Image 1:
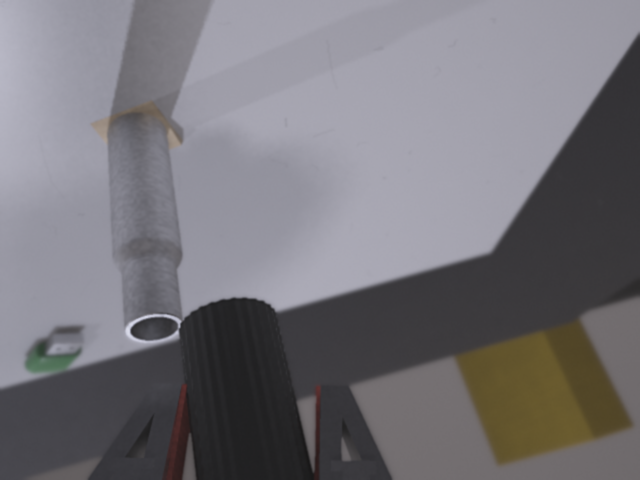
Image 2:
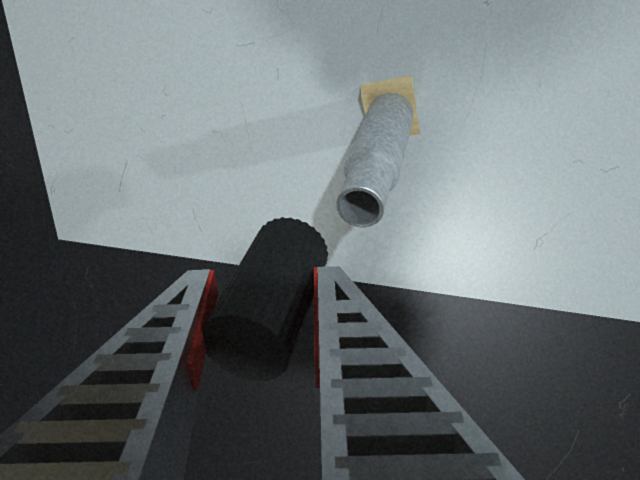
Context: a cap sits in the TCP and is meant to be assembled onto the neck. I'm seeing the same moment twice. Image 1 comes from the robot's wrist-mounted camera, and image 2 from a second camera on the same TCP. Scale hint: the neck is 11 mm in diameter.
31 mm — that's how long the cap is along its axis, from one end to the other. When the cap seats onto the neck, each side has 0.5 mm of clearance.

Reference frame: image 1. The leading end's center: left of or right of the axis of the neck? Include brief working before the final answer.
Leading end at (228,324), neck at (154,329)
Gap along the axis ≈ 7.2 mm
Pushed straight on, it lands at (222,290)
Its miss has a component of 72.5 px right
Scale that way ≈ 5.51 px/mm
Offset = 72.5 / 5.51 = 13.2 mm
So: right
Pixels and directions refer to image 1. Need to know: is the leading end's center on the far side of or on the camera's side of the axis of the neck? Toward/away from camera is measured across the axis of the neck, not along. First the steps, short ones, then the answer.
Image 1: leading end at (228,324), neck at (154,329)
Image 2: leading end at (292,248), neck at (359,207)
Let g be the gap along the axis, d the offset away from image 1's camera, and s the offset to the right in image 1
s ≈ 13.2 mm
In image 1 it looks 0.7 mm out along the axis: 0.87 g + 0.5 d - 0.03 s = 0.7
In image 2 it looks 13.7 mm out along the axis: 0.56 g - 0.82 d + 0.1 s = 13.7
Solving: g = 7.1 mm, d = -10.2 mm
So: camera's side
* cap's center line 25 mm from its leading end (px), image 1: (253,467)
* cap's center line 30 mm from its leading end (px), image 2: (245,345)
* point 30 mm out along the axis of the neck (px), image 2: (330,296)
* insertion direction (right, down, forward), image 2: [0.25, -0.56, 0.79]
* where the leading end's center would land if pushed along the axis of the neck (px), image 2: (300,230)
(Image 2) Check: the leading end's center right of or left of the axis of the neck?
left
